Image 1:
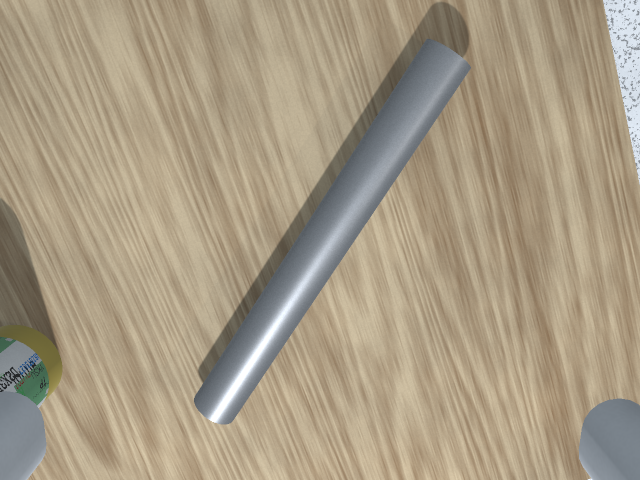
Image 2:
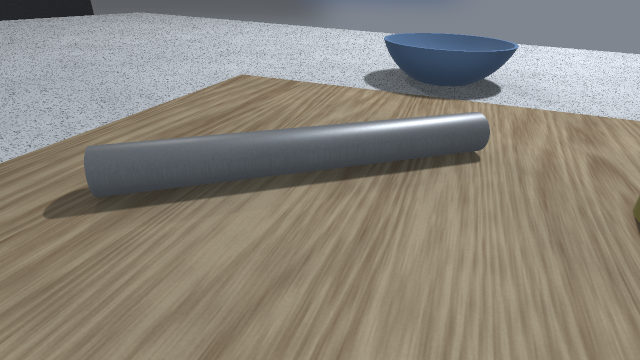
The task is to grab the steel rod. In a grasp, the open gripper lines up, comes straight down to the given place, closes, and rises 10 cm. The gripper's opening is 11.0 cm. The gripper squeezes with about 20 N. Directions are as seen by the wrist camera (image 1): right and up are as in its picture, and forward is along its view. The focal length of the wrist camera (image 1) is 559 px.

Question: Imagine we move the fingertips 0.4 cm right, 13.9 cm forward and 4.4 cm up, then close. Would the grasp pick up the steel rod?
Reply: No.

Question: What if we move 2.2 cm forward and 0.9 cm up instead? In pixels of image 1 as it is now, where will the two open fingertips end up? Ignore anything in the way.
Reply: (92, 361) and (535, 366)

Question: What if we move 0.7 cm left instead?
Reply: (17, 427) and (543, 433)

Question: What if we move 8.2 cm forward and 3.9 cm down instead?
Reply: (161, 460) and (470, 463)

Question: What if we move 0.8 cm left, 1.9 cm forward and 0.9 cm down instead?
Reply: (53, 437) and (506, 442)

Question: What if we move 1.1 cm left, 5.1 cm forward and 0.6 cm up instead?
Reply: (94, 350) and (460, 354)
